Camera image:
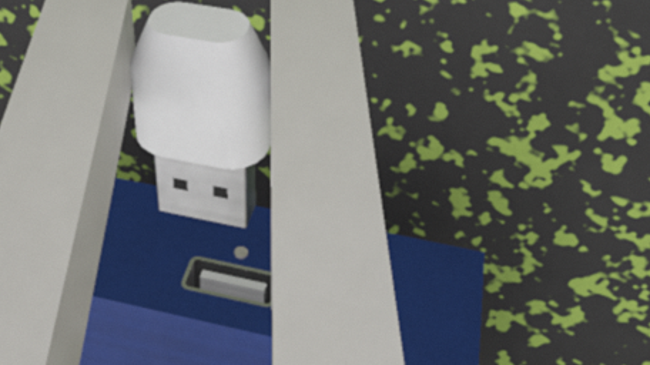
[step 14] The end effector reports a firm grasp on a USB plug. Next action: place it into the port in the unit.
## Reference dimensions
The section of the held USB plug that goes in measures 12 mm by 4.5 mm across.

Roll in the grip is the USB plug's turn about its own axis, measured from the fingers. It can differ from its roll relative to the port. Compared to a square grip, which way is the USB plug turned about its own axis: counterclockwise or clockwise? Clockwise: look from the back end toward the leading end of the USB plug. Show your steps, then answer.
Across its leading end, its midline runs from (164, 199) to (251, 216)
Square in the fingers, that would run from (161, 208) to (253, 208)
So it's rolled about 15° clockwise
Answer: clockwise
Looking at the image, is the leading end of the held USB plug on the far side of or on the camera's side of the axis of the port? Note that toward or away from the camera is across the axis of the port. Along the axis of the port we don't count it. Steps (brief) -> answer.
Leading end at (207, 208), port at (231, 281)
Gap along the axis ≈ 17.6 mm
Pushed straight in, it lands at (206, 299)
Its miss has a component of 18.1 px towards the camera
Scale that way ≈ 5.65 px/mm
Offset = 18.1 / 5.65 = 3.2 mm
Answer: camera's side
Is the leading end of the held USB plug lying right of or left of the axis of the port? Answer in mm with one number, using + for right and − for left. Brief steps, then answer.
Leading end at (207, 208), port at (231, 281)
Gap along the axis ≈ 17.6 mm
Pushed straight in, it lands at (206, 299)
Its miss has a component of 24.6 px left
Scale that way ≈ 7.05 px/mm
Offset = 24.6 / 7.05 = 3.5 mm
Answer: -3.5
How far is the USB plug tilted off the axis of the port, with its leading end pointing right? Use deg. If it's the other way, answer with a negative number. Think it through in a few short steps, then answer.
Leading end at (207, 208)
20 mm back along its center line: (201, 87)
If it were straight, that would be at (208, 86)
The difference has a component of 6.6 px left
At about 8.38 px/mm, that's 6.6 / 8.38 = 0.8 mm
Its back end leans asin(0.8 / 20) = 2° that way, so its leading end points right
Answer: 2
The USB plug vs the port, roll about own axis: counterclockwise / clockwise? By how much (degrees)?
clockwise, 2°
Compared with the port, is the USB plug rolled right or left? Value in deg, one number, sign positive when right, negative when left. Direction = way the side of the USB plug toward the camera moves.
-2
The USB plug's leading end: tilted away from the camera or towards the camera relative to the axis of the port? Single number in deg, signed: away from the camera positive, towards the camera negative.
1
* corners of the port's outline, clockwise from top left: (194, 258), (278, 276), (270, 304), (184, 285)
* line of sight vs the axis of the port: 41°
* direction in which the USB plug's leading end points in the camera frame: [0.00, 0.84, 0.54]
